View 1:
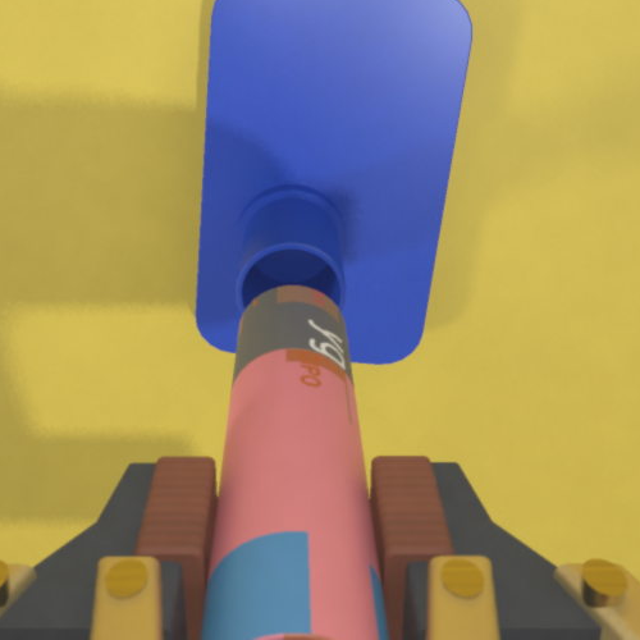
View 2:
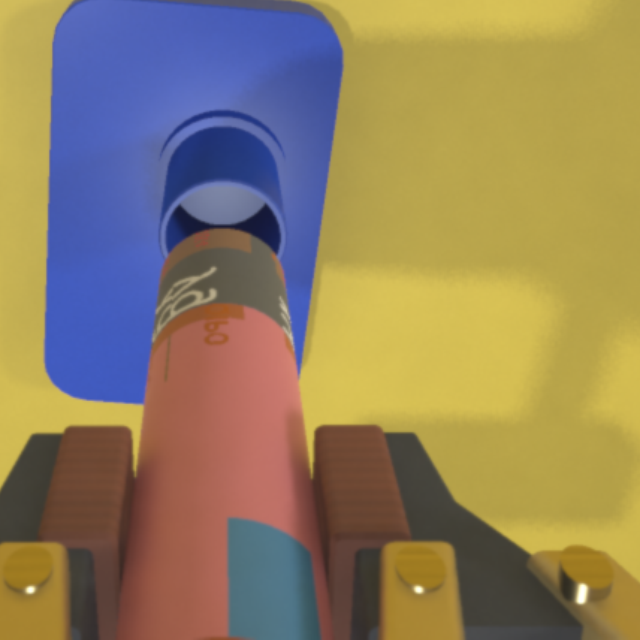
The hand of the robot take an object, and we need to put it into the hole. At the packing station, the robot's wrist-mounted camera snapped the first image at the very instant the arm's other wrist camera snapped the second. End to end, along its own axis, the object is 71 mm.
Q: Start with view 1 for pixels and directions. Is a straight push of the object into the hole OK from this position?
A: Yes. It's lined up and straight, so push it straight in.
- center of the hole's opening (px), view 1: (291, 294)
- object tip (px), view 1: (292, 332)
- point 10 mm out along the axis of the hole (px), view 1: (291, 318)
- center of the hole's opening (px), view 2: (222, 238)
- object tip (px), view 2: (222, 283)
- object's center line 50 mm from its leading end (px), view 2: (223, 535)
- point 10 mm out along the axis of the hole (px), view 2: (223, 267)
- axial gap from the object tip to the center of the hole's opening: 15 mm
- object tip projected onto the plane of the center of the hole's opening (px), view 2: (221, 238)
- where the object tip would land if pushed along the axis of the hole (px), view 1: (292, 294)
